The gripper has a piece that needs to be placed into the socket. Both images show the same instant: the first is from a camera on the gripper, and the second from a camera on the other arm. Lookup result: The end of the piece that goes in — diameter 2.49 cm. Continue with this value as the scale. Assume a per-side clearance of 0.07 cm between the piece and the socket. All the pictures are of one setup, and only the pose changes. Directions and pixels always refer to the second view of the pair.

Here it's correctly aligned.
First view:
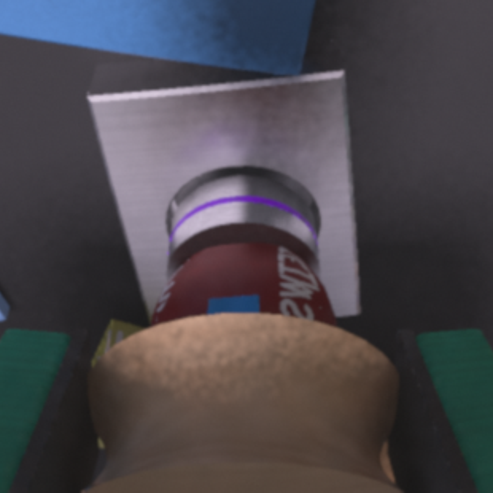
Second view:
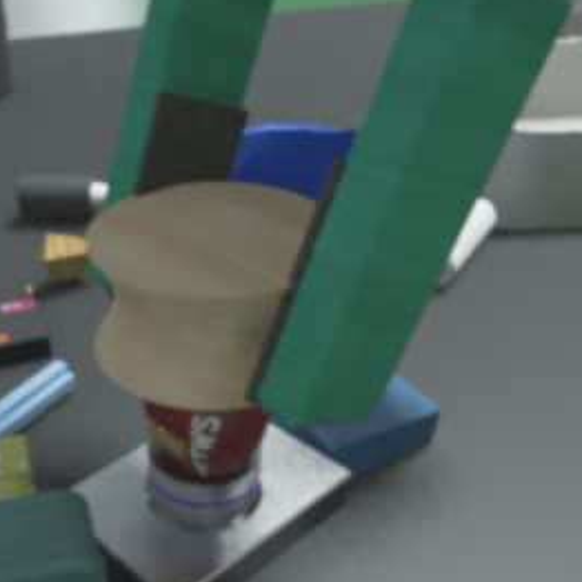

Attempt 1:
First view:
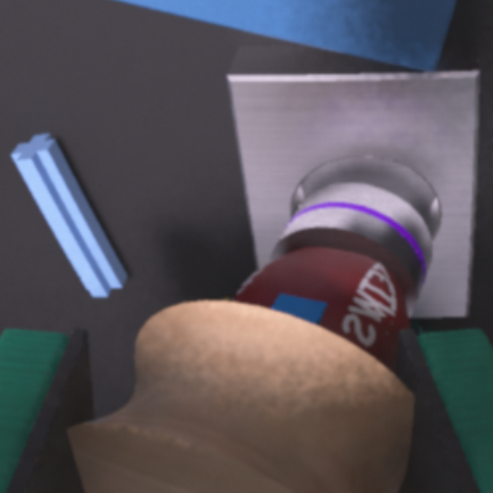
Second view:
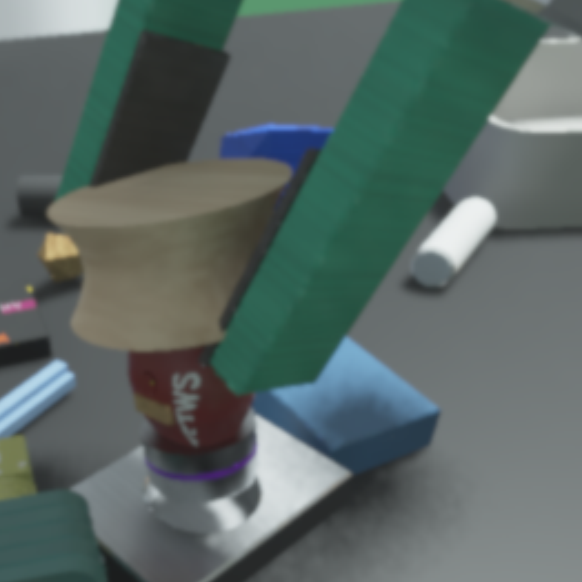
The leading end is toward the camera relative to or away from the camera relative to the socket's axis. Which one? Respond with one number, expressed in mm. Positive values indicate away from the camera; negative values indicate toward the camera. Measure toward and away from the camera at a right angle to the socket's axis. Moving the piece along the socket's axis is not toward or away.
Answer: -0.2
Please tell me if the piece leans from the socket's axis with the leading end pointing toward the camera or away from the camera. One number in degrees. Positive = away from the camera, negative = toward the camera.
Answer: -10
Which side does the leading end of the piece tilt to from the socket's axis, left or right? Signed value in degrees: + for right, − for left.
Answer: 8
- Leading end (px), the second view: [203, 472]
